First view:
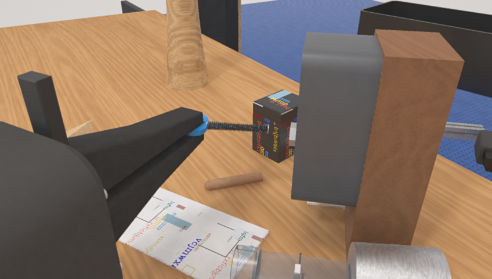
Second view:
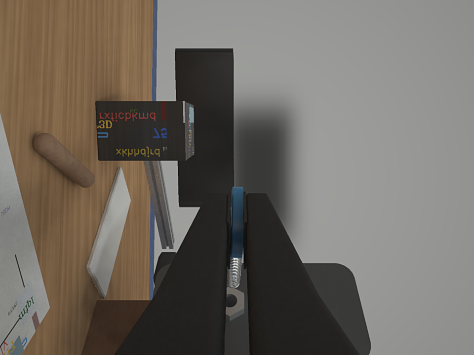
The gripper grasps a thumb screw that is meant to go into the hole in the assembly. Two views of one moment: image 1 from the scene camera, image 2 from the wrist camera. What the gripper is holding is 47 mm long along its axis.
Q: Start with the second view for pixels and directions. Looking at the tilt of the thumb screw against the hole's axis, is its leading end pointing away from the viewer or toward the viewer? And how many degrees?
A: 7° away
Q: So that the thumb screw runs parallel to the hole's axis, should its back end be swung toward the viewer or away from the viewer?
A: away
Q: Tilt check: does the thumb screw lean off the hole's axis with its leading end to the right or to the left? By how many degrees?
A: 2° left
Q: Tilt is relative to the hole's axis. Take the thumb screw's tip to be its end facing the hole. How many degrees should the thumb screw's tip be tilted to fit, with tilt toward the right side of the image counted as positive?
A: 2°
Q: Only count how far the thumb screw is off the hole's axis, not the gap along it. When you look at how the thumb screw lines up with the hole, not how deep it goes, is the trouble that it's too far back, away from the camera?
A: Yes
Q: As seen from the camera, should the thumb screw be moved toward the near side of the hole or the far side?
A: near
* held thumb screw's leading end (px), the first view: (268, 129)
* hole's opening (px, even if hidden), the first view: (290, 134)
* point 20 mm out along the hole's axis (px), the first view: (252, 130)
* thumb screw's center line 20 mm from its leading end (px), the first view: (230, 126)
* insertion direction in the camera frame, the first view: [0.98, 0.10, -0.16]
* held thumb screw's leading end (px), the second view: (232, 282)
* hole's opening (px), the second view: (229, 300)
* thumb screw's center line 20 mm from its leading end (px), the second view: (234, 255)
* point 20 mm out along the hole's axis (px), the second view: (229, 270)
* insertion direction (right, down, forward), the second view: [0.00, 0.72, 0.69]
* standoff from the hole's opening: 11.5 mm
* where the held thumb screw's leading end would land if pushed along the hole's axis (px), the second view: (233, 298)
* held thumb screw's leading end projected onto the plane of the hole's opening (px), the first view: (290, 131)
